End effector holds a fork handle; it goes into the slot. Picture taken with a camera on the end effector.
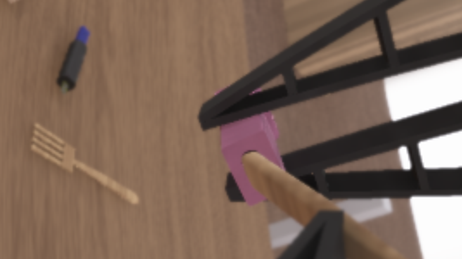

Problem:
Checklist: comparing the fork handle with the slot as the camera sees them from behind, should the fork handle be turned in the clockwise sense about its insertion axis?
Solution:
No

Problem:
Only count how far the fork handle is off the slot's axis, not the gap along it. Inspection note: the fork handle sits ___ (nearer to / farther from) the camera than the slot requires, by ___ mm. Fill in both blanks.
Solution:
Nearer to, 4.5 mm

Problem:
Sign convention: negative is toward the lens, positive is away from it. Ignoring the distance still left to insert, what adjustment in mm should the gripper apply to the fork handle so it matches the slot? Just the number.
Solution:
4.5

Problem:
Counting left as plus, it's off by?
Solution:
1.5 mm

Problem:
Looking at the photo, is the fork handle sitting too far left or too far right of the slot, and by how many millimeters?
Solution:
Too far left, 1.5 mm

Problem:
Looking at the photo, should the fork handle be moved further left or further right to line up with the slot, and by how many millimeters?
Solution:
Further right, 1.5 mm

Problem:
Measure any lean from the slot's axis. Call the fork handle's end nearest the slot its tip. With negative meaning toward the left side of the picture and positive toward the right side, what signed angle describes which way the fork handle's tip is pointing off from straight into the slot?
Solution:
-19°

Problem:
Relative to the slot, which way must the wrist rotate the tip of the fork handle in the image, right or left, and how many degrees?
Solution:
Right, 19 degrees

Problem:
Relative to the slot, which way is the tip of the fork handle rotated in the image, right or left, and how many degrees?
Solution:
Left, 19 degrees
